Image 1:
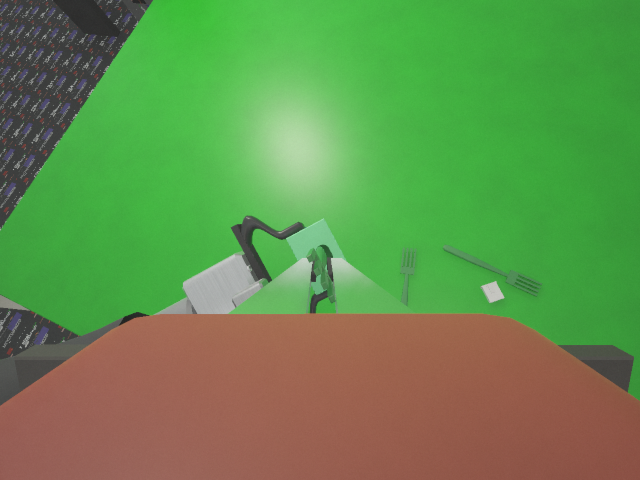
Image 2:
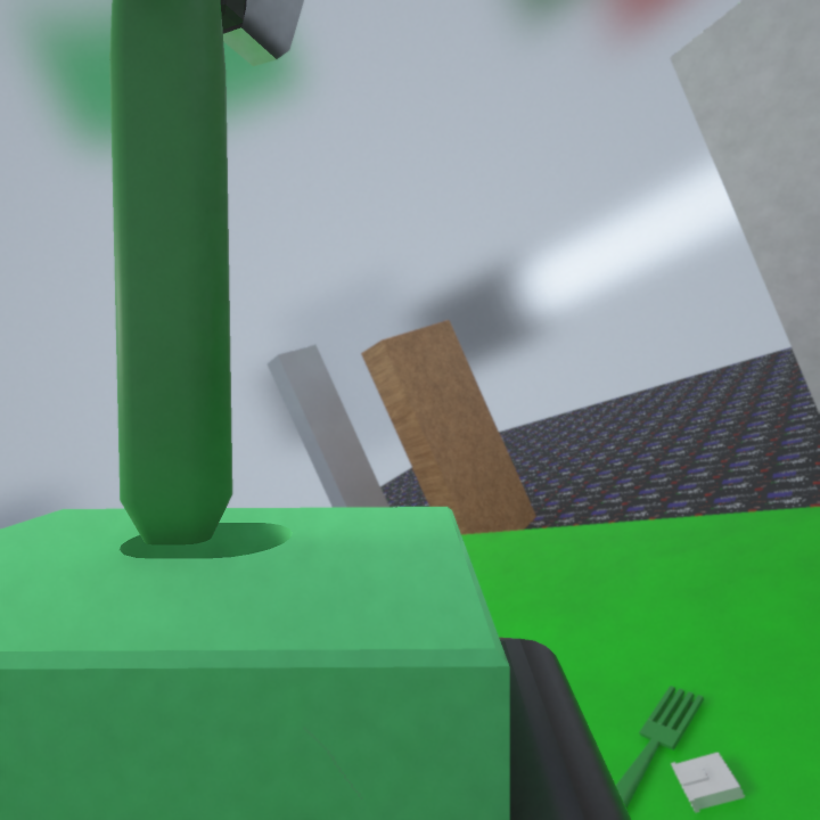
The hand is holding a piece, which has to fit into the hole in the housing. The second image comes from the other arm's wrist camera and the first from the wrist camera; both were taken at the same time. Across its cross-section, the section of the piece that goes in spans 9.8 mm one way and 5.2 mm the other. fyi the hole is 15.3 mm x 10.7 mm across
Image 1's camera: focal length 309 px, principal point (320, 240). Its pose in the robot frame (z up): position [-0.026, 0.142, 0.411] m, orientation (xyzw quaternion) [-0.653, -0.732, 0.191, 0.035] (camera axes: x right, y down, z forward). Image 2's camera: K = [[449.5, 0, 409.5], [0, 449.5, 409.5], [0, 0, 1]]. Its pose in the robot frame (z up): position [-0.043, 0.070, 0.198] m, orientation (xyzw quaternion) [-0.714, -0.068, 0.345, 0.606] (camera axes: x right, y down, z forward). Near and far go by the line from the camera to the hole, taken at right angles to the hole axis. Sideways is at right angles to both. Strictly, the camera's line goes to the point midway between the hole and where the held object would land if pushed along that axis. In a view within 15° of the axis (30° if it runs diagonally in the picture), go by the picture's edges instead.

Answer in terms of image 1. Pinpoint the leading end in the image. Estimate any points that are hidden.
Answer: (321, 252)
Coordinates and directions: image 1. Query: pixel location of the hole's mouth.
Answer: (324, 254)
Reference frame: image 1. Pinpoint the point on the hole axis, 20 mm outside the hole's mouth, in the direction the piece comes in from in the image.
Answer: (324, 256)
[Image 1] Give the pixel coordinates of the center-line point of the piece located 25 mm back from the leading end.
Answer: (321, 255)
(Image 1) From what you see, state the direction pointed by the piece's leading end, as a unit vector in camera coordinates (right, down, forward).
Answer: [0.01, -0.03, 1.00]
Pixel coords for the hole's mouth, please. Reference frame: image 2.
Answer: (210, 538)
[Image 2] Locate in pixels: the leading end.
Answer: (178, 539)
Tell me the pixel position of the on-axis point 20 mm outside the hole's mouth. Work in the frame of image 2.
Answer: (206, 328)
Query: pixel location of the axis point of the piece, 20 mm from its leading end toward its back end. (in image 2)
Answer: (174, 323)
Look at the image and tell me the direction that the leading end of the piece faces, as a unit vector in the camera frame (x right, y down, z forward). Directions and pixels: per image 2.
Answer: [0.00, 1.00, 0.03]
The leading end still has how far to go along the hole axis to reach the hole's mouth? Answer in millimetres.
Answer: 0 mm
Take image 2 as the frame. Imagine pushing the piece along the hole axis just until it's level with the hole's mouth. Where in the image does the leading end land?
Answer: (178, 542)
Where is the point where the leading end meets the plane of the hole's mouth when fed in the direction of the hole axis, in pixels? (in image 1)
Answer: (321, 252)
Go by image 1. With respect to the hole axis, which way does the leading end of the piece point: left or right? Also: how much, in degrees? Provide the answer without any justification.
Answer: 0°
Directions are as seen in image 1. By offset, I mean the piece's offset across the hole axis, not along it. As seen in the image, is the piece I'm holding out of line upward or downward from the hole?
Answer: upward
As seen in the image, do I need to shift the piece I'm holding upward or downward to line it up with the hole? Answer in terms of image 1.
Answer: downward
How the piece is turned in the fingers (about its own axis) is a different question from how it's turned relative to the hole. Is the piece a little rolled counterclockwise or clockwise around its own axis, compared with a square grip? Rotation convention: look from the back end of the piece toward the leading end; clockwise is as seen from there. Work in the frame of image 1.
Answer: counterclockwise
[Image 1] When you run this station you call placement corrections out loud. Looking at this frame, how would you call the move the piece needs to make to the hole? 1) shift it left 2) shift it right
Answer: 2
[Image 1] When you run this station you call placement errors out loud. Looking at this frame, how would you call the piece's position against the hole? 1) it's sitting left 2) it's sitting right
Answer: 1
